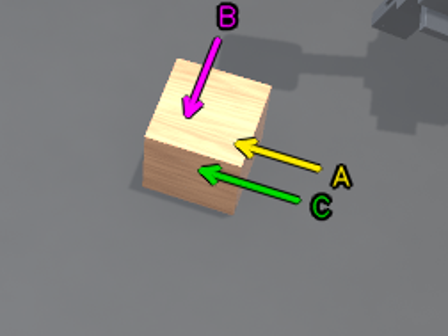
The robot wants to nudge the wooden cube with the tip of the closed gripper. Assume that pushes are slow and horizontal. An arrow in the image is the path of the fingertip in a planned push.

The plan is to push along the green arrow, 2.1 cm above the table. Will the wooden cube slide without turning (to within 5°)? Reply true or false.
false
